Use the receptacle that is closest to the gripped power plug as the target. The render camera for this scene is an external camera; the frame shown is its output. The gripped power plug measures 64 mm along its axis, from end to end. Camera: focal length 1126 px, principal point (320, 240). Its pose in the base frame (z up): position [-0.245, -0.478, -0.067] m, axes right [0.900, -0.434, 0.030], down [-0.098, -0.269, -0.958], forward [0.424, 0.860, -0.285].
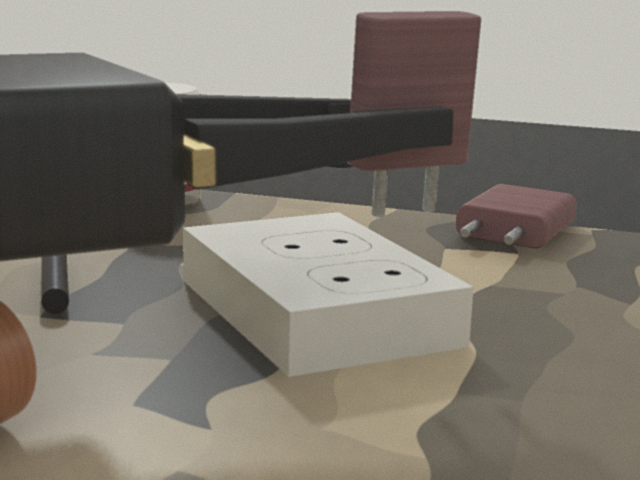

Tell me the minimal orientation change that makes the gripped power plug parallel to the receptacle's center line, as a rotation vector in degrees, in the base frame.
[-3, 0, 0]
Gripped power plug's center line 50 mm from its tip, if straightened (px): (411, 59)
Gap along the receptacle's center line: 20.2 mm
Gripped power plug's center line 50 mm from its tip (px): (416, 60)
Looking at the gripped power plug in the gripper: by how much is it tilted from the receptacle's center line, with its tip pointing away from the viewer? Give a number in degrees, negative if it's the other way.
2.7
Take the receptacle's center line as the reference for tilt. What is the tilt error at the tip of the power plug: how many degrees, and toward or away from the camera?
2.7° away from the camera
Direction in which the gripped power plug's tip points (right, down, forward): [-0.05, 0.94, 0.33]
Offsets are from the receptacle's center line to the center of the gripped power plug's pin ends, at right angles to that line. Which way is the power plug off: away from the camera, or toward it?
away
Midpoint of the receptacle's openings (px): (367, 276)
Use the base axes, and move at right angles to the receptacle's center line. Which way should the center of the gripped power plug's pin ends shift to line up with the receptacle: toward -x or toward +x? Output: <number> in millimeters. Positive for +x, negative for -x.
-12.3
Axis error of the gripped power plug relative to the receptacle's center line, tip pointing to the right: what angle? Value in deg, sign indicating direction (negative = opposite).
-1.5
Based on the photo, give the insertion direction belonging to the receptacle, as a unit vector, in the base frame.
[0.00, 0.00, -1.00]
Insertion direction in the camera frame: [-0.03, 0.96, 0.29]
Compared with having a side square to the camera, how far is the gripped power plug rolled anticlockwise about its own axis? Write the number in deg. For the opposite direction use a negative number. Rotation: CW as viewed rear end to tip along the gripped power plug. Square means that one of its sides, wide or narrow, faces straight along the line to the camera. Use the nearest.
31.0
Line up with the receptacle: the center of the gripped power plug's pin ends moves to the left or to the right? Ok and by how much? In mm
Left, 10.9 mm
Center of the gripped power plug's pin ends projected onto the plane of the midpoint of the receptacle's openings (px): (400, 272)
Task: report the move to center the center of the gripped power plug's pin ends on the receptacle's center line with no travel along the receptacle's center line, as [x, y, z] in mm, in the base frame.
[-12.3, 0.4, 0.0]
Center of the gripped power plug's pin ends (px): (403, 213)
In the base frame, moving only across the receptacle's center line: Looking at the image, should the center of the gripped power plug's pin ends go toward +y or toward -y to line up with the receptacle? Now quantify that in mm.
+y, 0.4 mm
